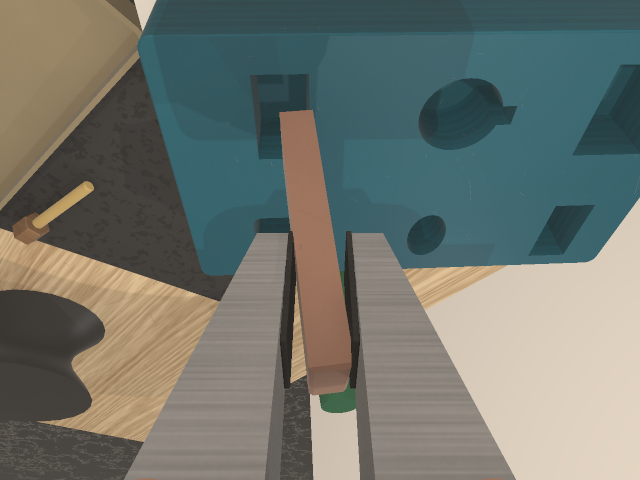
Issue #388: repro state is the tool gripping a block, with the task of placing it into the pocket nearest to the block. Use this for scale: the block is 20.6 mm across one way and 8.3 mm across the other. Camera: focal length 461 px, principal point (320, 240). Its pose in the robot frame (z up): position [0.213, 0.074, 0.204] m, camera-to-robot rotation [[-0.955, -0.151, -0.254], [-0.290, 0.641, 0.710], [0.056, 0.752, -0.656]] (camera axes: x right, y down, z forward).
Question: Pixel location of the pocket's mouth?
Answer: (282, 119)
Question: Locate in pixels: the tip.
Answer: (296, 137)
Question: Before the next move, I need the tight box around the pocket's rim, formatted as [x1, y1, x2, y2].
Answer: [249, 74, 309, 159]
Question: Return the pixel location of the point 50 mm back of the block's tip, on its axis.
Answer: (320, 311)
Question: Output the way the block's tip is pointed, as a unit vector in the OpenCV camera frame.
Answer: [-0.13, -0.86, 0.50]
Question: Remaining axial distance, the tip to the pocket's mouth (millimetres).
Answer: 8.9 mm
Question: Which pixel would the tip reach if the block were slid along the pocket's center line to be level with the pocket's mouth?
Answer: (295, 118)
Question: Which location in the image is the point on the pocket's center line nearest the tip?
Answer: (282, 139)
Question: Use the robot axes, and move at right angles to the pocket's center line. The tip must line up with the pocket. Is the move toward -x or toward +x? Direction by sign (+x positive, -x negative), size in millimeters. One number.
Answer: 3.6
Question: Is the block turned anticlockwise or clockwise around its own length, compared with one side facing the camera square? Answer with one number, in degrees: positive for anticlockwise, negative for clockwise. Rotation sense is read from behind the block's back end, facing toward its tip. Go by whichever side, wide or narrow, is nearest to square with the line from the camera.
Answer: -4
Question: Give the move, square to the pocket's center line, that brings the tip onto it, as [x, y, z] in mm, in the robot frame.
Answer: [3.6, 1.6, 0.0]
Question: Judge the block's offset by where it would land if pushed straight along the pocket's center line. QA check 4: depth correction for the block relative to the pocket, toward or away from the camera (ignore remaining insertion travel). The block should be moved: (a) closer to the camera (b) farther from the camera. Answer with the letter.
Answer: b
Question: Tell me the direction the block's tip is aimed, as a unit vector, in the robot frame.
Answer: [0.12, -0.16, -0.98]
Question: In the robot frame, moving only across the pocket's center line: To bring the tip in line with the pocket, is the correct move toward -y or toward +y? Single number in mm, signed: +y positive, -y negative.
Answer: 1.6
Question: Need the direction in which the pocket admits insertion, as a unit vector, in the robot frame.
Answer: [0.00, 0.00, -1.00]
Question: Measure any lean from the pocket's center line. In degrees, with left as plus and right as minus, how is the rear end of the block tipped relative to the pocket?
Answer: -4°
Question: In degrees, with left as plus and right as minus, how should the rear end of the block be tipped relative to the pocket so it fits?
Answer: +4°
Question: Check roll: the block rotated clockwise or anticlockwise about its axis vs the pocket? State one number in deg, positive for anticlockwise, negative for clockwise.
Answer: 1
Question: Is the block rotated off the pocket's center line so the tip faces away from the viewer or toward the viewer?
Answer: Toward
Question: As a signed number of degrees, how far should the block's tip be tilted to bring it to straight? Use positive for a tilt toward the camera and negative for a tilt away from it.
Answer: -11°
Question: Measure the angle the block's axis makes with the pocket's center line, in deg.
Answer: 12°
